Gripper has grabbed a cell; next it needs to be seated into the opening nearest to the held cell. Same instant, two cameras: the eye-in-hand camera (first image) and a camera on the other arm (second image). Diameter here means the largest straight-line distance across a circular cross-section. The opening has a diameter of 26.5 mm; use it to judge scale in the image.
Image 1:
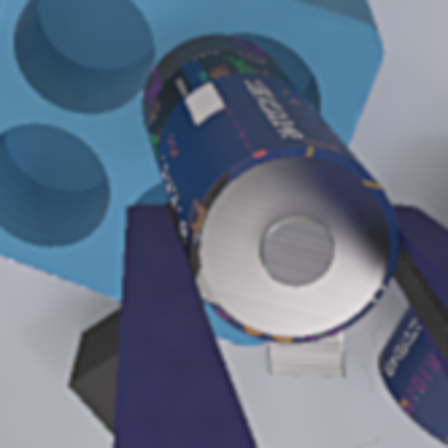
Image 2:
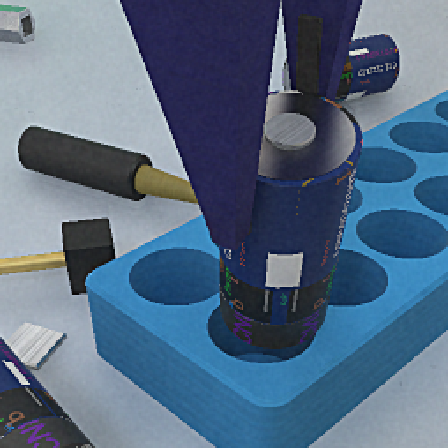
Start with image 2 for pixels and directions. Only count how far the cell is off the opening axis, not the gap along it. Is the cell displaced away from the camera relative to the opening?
Yes
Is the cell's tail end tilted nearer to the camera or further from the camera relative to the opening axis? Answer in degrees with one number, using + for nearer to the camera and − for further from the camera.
+14.6
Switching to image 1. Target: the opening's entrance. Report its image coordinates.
(244, 102)
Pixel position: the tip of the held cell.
(214, 105)
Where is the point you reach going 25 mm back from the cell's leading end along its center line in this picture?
(247, 163)
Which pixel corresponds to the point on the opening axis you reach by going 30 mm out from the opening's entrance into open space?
(241, 191)
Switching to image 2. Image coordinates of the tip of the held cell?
(273, 305)
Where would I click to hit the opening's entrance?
(261, 326)
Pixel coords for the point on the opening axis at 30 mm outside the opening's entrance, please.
(269, 216)
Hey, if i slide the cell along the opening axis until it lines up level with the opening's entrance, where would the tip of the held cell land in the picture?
(272, 316)
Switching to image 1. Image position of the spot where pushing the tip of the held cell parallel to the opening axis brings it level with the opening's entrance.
(215, 97)
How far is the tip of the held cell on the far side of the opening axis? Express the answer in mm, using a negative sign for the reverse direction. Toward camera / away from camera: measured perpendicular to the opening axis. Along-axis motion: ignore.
0
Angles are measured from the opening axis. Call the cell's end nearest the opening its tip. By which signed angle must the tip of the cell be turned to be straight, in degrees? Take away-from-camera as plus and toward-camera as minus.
-6.4°
